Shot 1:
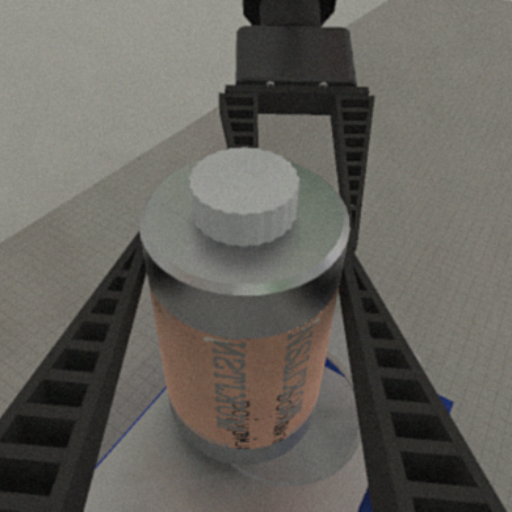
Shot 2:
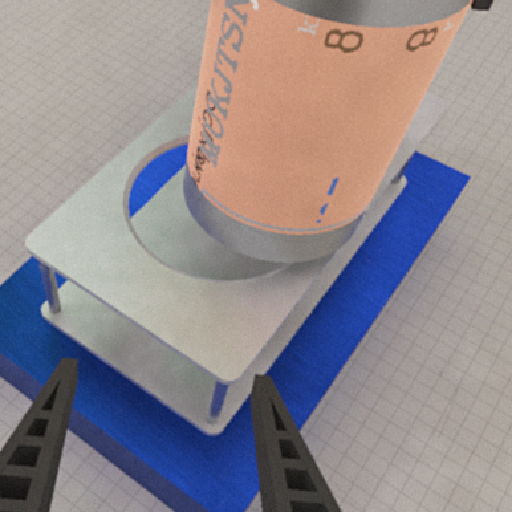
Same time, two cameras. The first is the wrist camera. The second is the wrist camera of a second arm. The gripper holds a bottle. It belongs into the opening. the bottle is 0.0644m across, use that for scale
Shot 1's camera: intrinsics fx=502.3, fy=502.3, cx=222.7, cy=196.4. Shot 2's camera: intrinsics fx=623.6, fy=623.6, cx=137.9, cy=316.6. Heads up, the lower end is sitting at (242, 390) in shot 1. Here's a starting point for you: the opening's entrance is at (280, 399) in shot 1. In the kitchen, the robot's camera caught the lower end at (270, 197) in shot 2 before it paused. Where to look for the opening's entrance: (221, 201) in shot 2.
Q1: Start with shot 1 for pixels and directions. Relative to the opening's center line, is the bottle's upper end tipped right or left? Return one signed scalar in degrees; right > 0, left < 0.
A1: -2
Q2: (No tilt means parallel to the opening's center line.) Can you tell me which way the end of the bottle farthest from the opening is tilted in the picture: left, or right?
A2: Left
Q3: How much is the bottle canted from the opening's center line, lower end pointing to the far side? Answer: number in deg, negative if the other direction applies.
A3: 4
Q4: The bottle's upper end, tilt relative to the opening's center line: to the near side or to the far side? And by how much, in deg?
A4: near side, 4°
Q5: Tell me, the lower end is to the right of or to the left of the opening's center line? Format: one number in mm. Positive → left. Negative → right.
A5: 17.1
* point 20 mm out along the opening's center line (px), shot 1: (285, 372)
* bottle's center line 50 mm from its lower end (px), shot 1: (243, 320)
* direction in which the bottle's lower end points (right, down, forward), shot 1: [0.02, 0.77, 0.63]
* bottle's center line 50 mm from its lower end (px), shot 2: (309, 75)
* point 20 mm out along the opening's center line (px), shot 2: (228, 162)
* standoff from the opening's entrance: 4.7 mm
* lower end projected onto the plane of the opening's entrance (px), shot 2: (268, 206)
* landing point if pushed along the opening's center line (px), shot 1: (242, 396)
